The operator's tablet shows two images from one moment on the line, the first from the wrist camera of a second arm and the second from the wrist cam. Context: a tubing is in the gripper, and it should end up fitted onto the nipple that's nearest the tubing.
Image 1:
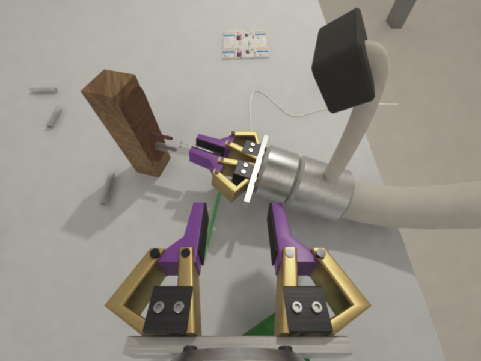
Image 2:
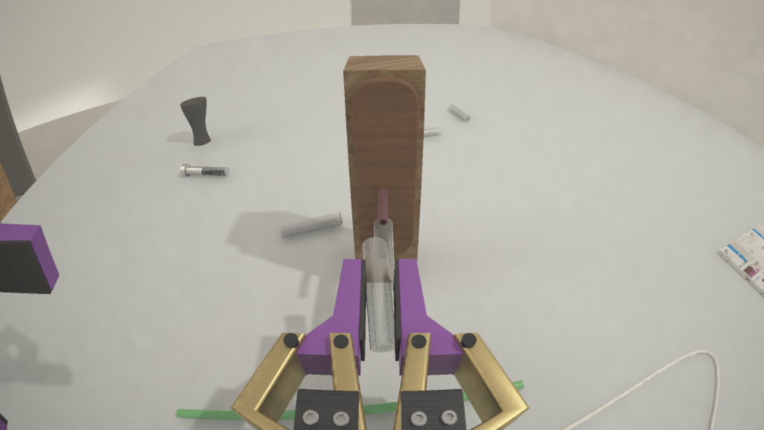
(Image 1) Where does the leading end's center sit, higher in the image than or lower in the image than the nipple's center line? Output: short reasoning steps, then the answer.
Leading end at x=180, y=144, nipple at x=171, y=138
Gap along the axis ≈ 11.6 mm
Pushed straight on, it lands at x=170, y=142
Its miss has a component of 3.7 px down in the image
Scale that way ≈ 0.96 px/mm
Offset = 3.7 / 0.96 = 3.9 mm
So: Lower
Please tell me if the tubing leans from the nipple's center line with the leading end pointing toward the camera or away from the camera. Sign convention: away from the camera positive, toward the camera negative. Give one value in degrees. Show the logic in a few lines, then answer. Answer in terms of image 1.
If it were straight, the tubing would be seen about 64° from end-on
It's seen about 80° from end-on
Its rear end leans 80 - 64 = 16° away from the camera, so its leading end points toward the camera
So: -16
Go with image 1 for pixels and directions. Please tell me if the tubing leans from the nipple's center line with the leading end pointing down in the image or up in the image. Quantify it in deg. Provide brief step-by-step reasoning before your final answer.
Leading end at x=180, y=144
10 mm back along its center line: x=190, y=147
If it were straight, that would be at x=189, y=146
The difference has a component of 1.1 px down in the image
At about 0.97 px/mm, that's 1.1 / 0.97 = 1.1 mm
Its rear end leans asin(1.1 / 10) = 6° that way, so its leading end points up in the image
So: Up, 6 degrees
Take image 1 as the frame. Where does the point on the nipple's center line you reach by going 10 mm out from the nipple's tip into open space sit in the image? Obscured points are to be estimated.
x=180, y=140
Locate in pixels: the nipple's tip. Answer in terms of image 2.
x=383, y=222
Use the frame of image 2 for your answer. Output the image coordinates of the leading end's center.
x=374, y=243
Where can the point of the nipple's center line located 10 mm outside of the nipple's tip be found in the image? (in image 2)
x=383, y=237
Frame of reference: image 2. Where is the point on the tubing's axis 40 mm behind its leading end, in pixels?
x=383, y=341
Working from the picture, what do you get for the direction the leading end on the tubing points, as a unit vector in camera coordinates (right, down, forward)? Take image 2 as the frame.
[-0.08, -0.79, 0.61]
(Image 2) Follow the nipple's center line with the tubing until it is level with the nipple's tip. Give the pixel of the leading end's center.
x=374, y=225
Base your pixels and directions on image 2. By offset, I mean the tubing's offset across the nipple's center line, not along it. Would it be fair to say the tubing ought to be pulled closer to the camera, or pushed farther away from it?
pulled
